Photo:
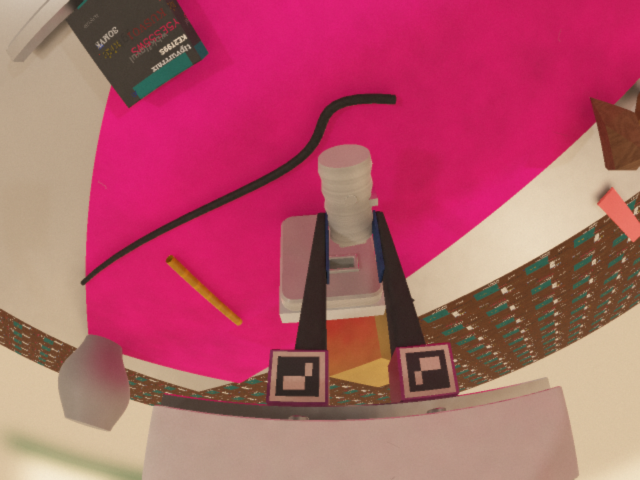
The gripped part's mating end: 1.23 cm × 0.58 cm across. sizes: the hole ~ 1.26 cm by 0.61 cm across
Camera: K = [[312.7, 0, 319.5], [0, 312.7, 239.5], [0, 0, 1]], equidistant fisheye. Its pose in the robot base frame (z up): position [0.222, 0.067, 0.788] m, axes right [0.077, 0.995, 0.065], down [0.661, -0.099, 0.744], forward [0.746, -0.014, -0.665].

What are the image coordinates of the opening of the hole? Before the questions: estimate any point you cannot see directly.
(341, 262)

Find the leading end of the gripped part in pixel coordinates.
(352, 240)

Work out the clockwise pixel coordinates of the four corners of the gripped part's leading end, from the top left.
(338, 238), (363, 233), (366, 243), (340, 247)

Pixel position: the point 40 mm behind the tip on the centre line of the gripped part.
(345, 174)

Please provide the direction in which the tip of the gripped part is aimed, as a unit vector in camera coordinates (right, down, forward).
[0.14, 0.59, 0.80]

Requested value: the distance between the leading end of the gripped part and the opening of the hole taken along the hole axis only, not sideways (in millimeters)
16.1 mm

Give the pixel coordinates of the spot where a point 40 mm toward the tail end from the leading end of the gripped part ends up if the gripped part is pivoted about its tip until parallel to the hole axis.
(355, 167)

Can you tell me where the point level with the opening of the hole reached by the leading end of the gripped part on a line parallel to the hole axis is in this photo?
(351, 262)

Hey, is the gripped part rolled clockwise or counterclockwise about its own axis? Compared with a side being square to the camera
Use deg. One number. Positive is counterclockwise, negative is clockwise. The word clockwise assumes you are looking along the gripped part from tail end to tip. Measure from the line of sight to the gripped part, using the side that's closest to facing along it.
7

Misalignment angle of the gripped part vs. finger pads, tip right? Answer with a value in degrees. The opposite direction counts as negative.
5

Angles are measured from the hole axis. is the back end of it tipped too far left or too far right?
left

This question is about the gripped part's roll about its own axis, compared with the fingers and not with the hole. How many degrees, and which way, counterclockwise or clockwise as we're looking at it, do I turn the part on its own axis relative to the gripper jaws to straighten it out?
8 degrees clockwise

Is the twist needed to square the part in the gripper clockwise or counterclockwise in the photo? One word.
clockwise

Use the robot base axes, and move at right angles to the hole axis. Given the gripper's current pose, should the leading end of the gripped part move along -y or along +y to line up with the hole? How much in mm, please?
-y, 4.6 mm

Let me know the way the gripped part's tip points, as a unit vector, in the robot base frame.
[0.99, 0.07, -0.08]

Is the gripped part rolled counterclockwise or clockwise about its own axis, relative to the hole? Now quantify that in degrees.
counterclockwise, 3 degrees

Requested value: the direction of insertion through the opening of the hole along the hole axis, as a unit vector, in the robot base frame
[1.00, -0.03, 0.00]

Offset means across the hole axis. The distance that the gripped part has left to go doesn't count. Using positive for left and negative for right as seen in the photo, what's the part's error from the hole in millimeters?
-4.6 mm

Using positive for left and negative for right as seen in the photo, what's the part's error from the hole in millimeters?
-4.6 mm

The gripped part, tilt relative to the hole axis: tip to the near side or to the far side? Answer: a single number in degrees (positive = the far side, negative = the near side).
6

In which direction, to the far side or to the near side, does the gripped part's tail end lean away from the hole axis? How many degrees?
near side, 6 degrees
